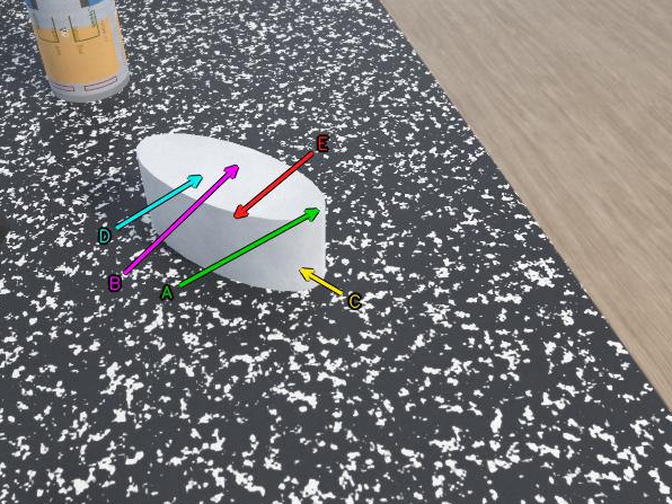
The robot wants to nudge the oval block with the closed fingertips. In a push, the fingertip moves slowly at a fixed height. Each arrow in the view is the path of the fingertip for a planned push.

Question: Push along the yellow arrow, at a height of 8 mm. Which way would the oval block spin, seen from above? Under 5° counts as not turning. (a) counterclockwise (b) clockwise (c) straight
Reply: c
